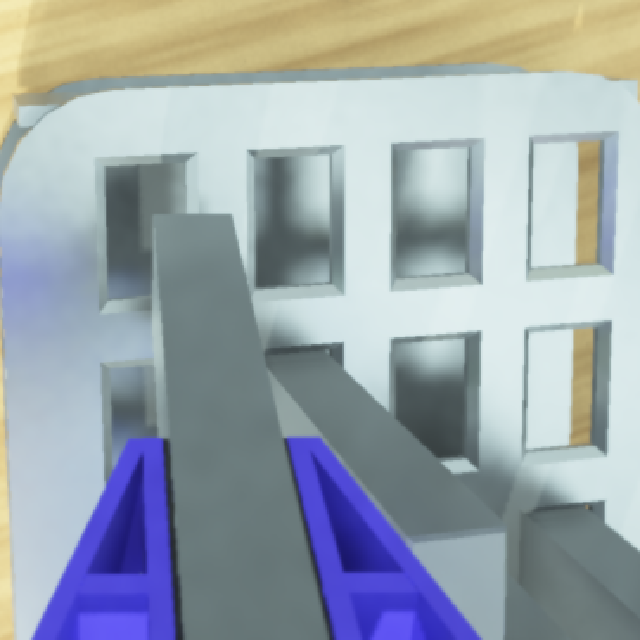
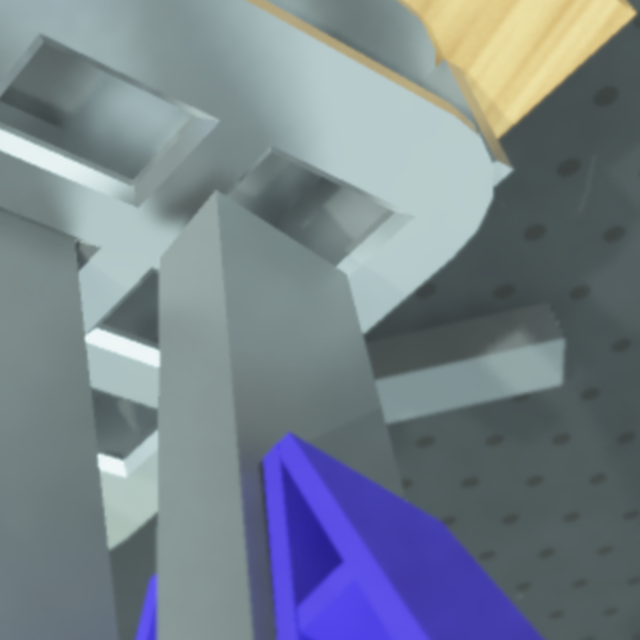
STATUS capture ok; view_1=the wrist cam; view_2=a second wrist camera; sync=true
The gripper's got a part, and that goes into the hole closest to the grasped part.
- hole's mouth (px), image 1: (148, 233)
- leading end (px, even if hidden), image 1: (190, 270)
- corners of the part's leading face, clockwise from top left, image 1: (156, 215), (228, 215), (223, 322), (155, 323)
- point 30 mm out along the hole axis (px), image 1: (196, 293)
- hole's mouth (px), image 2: (304, 222)
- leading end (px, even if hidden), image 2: (253, 263)
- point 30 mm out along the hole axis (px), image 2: (372, 442)
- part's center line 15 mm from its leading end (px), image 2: (263, 340)
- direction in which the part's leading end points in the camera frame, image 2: [0.00, -0.39, 0.92]
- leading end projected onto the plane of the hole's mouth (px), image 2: (246, 236)
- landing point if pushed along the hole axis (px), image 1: (184, 262)

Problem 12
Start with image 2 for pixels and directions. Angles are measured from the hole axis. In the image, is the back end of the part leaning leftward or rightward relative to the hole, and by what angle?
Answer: Leftward, 3°

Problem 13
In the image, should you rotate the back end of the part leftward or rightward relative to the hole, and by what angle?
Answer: Rightward, 3°

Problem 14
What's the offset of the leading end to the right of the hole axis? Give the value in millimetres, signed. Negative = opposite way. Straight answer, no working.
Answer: -7.0

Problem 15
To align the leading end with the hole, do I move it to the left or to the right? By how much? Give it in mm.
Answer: 7.0 mm right

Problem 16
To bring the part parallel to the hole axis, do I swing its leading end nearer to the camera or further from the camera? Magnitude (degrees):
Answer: 18° nearer

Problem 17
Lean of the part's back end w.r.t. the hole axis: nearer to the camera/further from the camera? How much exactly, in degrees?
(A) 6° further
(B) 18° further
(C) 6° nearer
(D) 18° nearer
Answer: D

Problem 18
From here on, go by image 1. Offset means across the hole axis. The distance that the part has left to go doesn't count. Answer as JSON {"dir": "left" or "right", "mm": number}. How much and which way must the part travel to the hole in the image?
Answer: {"dir": "left", "mm": 5.3}

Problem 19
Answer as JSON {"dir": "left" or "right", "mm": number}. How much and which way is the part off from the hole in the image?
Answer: {"dir": "right", "mm": 5.3}

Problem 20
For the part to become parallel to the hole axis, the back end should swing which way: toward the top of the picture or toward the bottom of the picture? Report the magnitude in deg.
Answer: 16° up

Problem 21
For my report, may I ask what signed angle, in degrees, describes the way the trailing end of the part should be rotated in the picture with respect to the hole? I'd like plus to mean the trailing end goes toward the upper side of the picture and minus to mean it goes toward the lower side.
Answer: +16°

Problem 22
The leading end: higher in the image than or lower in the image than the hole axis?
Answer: lower

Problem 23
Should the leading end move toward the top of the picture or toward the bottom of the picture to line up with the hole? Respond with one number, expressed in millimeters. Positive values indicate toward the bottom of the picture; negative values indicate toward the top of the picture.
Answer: -4.6
